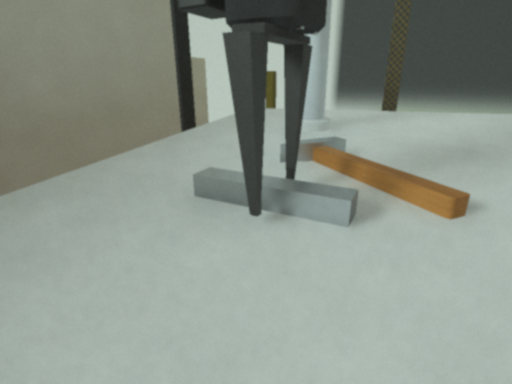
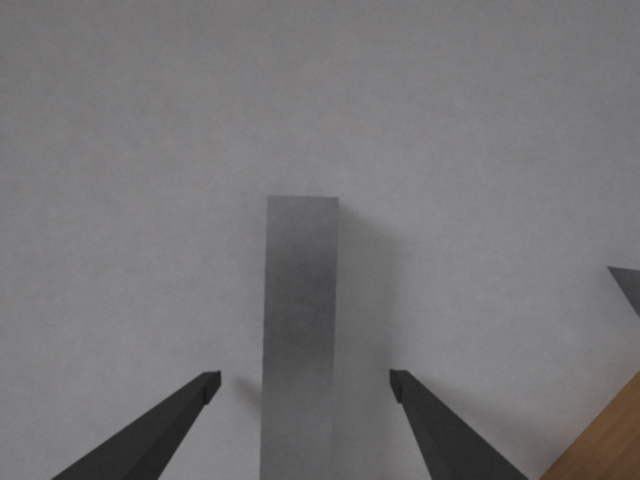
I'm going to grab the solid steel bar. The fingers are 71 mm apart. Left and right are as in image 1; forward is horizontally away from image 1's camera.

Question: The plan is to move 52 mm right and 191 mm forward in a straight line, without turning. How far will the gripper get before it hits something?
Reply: About 21 mm
